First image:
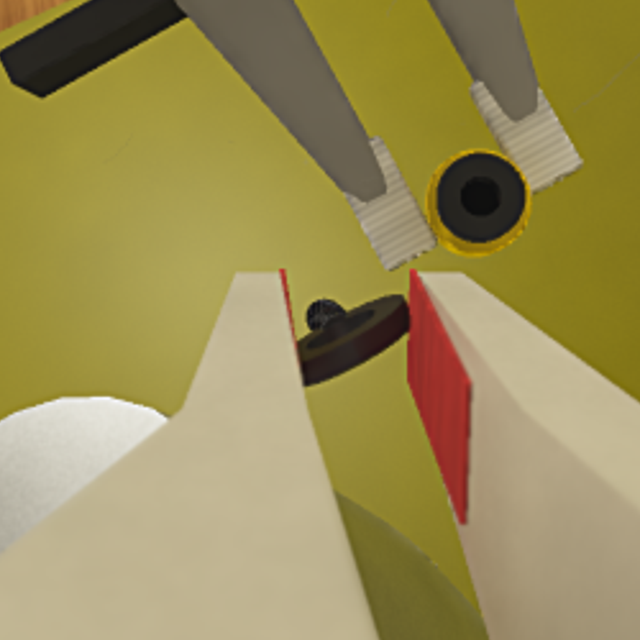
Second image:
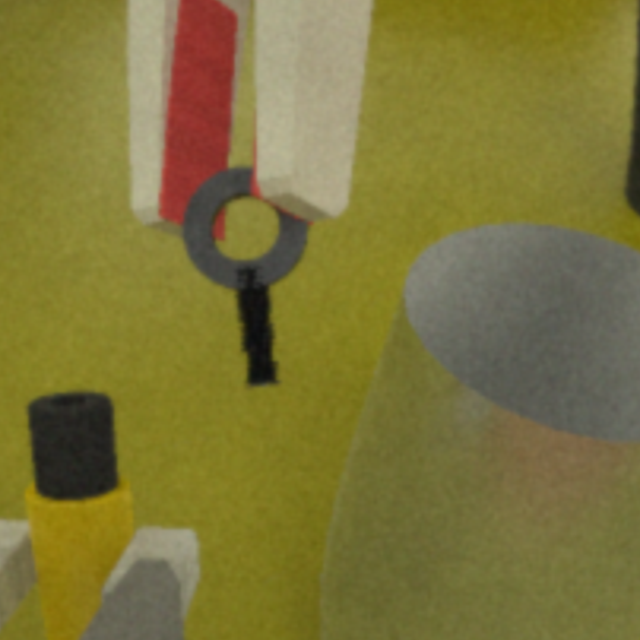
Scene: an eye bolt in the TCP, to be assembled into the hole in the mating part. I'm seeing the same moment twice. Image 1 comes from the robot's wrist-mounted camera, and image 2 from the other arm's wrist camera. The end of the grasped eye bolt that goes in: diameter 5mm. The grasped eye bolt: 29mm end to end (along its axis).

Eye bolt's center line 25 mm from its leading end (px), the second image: [242, 197]
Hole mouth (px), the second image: [69, 400]
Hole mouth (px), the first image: [480, 196]
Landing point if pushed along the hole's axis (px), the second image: [263, 394]
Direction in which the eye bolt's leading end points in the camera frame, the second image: [0.12, 0.99, 0.04]
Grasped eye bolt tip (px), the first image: [324, 317]
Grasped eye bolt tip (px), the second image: [263, 385]
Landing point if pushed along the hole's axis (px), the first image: [324, 316]
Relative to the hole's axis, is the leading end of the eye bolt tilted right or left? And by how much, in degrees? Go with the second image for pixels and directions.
Right, 4 degrees
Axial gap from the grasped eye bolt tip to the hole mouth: 1.2 mm
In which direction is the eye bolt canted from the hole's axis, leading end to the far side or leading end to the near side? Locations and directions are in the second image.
Near side
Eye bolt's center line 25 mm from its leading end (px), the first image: [351, 346]
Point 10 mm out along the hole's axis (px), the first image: [483, 191]
